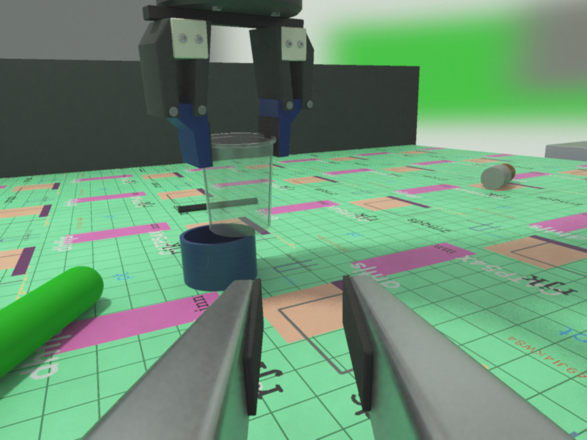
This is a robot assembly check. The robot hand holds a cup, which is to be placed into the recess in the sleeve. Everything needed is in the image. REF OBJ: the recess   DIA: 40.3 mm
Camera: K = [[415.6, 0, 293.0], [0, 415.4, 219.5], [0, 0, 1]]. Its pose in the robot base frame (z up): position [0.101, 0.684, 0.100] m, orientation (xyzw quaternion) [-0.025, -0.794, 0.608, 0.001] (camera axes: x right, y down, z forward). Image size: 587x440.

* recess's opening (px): (217, 233)
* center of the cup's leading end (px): (240, 225)
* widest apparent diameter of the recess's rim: 67 px
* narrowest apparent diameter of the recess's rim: 19 px
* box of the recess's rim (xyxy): [183, 224, 251, 243]
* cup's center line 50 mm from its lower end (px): (236, 145)
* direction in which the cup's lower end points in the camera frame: [0.00, 0.94, 0.33]
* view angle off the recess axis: 73.6°
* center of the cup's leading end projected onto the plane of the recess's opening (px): (240, 228)
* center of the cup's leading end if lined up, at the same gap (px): (217, 230)
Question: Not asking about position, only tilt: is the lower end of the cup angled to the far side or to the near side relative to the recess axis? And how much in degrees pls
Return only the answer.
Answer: far side, 4.5°
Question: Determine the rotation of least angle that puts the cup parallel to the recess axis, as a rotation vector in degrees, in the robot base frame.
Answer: [4, 1, 0]
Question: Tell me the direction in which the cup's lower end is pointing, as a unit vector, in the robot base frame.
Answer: [0.03, -0.08, -1.00]
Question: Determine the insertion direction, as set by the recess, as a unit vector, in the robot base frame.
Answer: [0.00, 0.00, -1.00]
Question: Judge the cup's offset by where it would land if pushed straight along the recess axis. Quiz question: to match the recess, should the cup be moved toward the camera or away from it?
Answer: Toward it
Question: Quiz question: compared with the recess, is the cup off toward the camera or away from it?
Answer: Away from it
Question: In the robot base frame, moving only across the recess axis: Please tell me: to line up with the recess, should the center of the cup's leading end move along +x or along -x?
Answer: +x
